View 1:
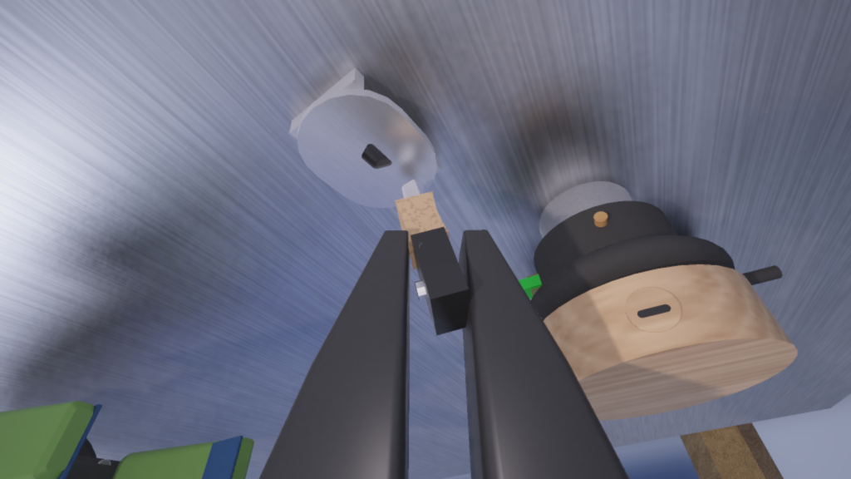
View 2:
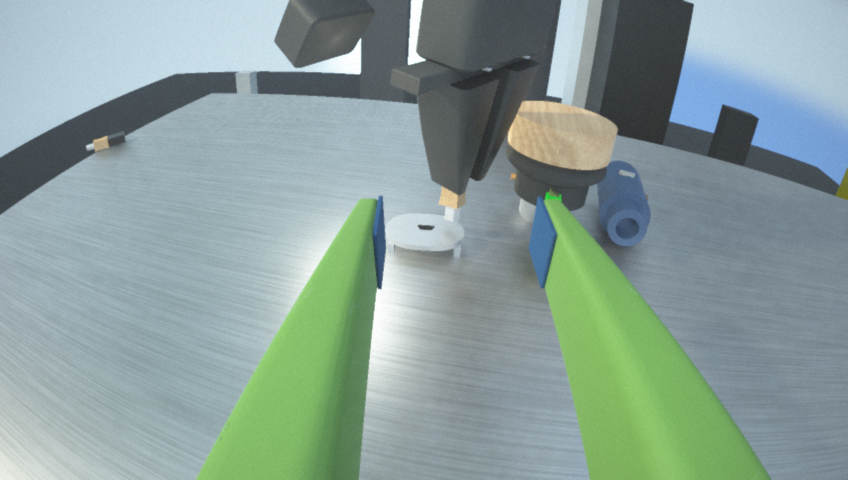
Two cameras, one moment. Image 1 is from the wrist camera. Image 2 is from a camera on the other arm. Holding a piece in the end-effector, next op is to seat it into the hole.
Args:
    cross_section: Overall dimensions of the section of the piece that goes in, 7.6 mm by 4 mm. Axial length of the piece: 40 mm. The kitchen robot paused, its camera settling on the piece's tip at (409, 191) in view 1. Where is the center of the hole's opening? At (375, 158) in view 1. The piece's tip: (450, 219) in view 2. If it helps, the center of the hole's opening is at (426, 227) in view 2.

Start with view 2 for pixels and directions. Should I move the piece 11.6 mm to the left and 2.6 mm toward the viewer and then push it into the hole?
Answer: No. Swing the piece's tail end 10.0 degrees toward the viewer, pivoting on its tip. Roll it 30.7 degrees anticlockwise, as seen from its tail end. Then make that move, and guide it straight in.
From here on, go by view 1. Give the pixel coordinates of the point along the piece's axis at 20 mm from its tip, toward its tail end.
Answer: (427, 242)
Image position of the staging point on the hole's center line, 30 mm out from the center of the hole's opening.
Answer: (376, 249)
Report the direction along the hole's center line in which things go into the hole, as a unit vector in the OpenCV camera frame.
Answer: [-0.09, -0.78, 0.62]
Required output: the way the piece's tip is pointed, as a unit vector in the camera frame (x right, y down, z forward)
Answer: [-0.24, -0.70, 0.67]
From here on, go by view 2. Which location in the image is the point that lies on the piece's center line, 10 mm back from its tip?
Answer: (452, 200)
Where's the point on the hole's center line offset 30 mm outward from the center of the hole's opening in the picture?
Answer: (430, 172)
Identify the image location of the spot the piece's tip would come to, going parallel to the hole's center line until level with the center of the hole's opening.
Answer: (449, 227)
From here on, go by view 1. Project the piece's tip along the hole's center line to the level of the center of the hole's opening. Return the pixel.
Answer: (408, 180)
